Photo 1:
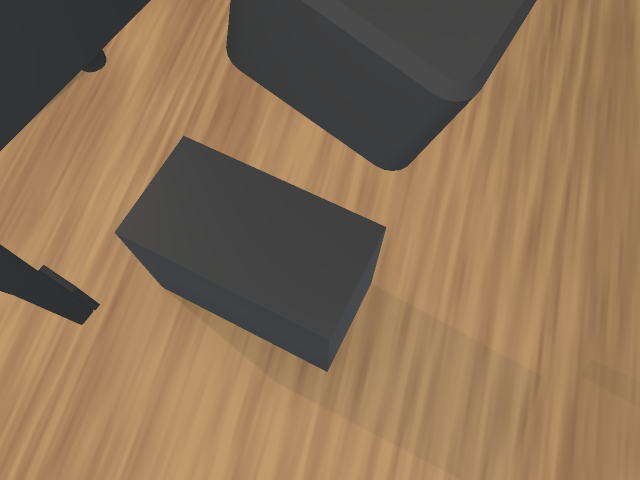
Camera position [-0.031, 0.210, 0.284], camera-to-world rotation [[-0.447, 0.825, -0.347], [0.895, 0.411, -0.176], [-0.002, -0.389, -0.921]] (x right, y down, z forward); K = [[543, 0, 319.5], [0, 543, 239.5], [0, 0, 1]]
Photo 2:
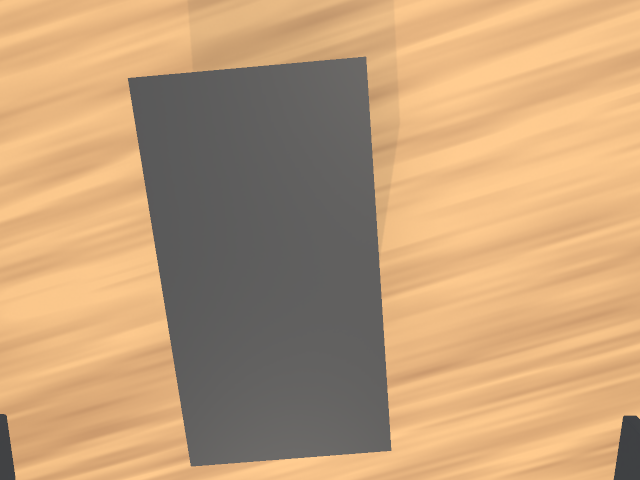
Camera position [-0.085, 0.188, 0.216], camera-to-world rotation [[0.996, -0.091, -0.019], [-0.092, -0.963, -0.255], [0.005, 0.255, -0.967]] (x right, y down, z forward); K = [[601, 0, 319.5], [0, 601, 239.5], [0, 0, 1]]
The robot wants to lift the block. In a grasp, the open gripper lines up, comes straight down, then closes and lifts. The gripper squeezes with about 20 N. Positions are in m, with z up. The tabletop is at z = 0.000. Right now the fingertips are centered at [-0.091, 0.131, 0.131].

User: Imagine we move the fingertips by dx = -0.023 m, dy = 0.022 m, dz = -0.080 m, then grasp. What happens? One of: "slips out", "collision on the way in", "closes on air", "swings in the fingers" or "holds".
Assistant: holds
